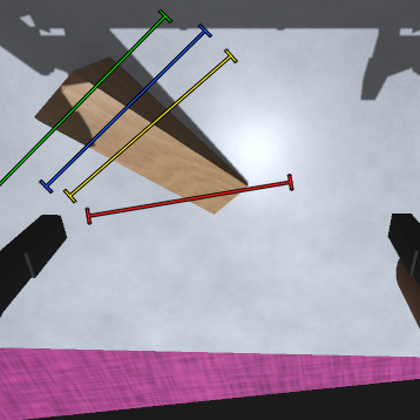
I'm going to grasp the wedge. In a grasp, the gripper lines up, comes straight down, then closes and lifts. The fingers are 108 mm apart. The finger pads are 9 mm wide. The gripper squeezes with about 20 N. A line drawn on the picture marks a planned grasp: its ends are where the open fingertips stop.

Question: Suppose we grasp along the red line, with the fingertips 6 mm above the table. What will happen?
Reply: It slips out of the fingers as they lift.
